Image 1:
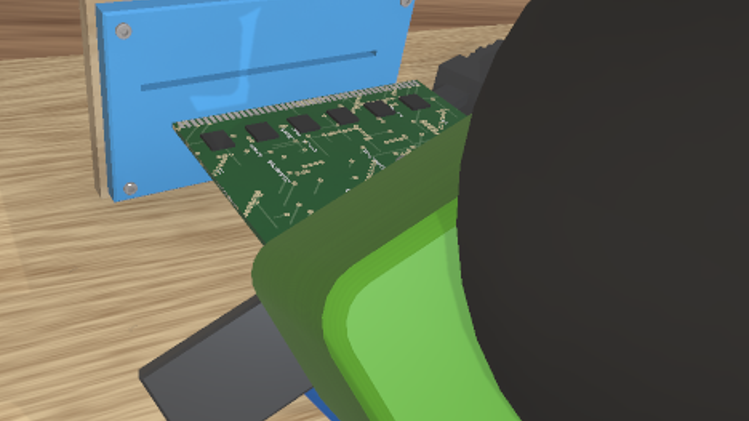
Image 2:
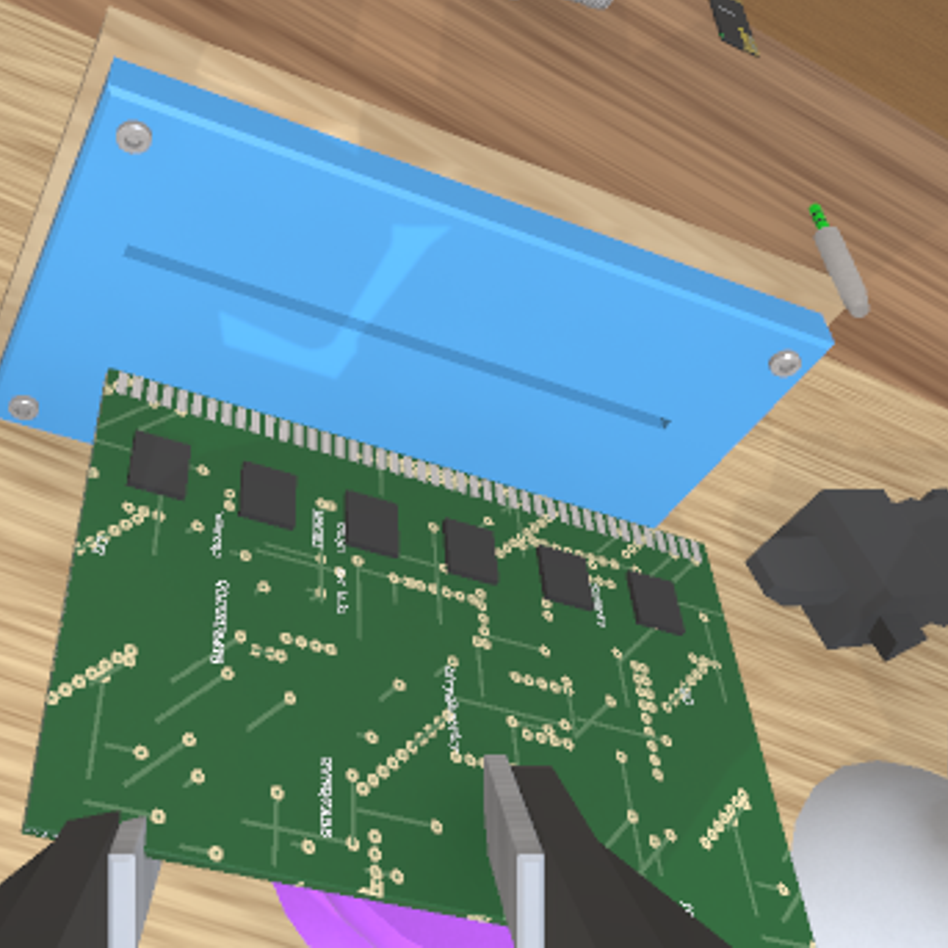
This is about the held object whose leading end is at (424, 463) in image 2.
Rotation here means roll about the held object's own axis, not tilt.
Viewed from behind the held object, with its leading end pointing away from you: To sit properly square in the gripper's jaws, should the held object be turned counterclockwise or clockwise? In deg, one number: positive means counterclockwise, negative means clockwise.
23.6

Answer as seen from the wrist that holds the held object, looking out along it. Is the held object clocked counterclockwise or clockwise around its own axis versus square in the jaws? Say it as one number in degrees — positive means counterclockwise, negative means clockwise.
-23.6

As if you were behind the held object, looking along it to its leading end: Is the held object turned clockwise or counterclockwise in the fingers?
Clockwise
